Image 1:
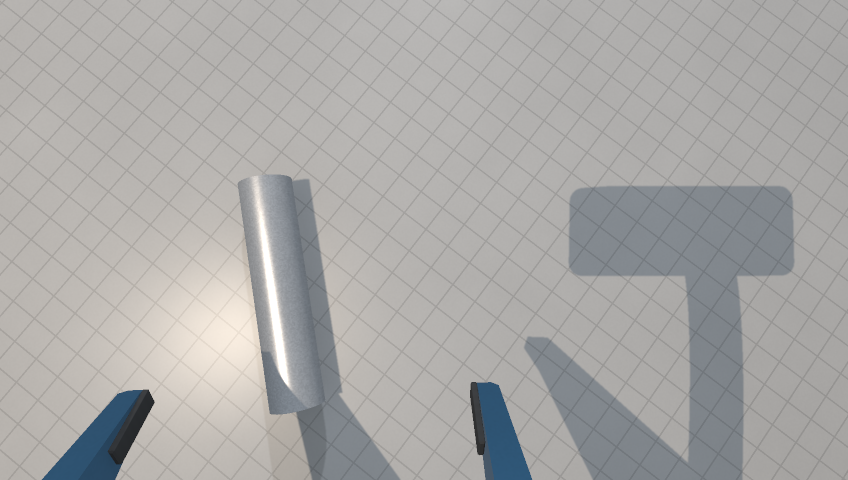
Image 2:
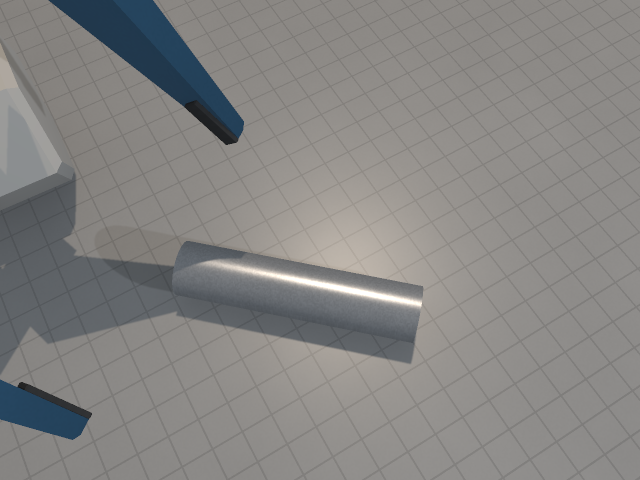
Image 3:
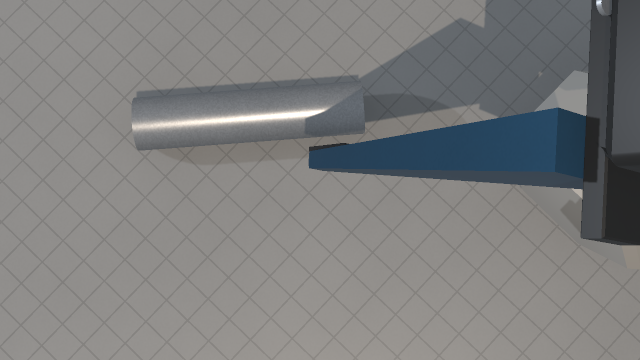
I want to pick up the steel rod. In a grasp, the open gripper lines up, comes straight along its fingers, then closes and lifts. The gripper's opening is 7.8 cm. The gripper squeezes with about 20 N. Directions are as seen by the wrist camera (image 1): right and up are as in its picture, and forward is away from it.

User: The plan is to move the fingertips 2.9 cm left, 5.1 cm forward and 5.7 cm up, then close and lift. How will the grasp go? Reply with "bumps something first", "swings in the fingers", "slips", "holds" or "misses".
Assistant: holds
